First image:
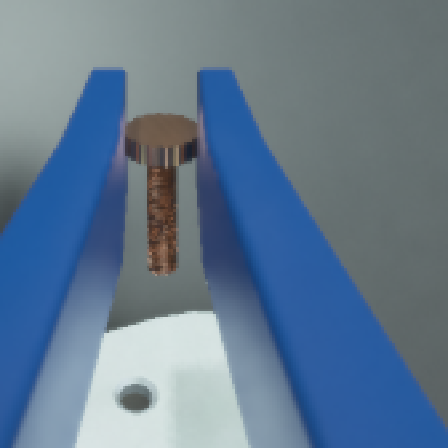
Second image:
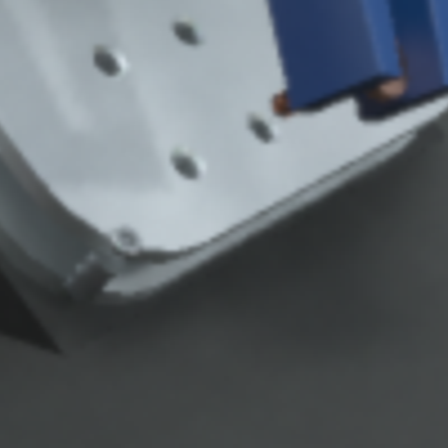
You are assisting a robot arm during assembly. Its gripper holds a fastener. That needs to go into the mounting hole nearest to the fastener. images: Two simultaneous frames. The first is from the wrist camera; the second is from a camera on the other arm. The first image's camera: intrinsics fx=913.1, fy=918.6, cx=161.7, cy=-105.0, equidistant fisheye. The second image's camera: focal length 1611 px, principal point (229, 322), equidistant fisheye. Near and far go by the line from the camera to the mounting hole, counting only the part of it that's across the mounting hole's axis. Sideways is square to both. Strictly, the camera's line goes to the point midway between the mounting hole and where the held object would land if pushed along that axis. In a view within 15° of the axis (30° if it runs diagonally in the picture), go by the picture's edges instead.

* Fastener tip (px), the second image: (280, 106)
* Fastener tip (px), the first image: (162, 267)
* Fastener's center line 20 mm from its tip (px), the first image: (162, 134)
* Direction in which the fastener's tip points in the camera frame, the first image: [0.00, 0.98, 0.20]
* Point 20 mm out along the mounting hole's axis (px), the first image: (142, 321)
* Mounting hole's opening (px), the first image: (136, 395)

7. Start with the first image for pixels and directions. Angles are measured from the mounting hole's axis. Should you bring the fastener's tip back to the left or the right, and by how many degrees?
The left, 5°

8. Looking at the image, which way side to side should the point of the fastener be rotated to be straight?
Left

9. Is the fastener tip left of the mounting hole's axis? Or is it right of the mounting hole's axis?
Right
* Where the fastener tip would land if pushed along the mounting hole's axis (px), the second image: (189, 196)

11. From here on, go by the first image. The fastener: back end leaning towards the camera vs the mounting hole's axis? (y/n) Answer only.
No
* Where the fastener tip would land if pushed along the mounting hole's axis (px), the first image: (152, 361)

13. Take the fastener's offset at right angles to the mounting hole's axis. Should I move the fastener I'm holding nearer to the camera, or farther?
I should move it nearer.

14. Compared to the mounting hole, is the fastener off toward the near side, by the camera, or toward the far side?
Toward the far side, 6.3 mm.
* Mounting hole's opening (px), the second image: (188, 163)
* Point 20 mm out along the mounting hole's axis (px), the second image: (261, 89)
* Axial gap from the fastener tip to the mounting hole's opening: 2.40 cm

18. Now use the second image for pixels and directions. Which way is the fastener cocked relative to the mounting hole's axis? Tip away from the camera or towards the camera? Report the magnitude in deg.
Unclear from this view: somewhere between 11° towards and 37° away. A closer look or another angle would help.

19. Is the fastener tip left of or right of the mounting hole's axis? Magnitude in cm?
Right, 0.37 cm

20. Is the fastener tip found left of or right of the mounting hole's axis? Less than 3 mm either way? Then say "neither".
Right
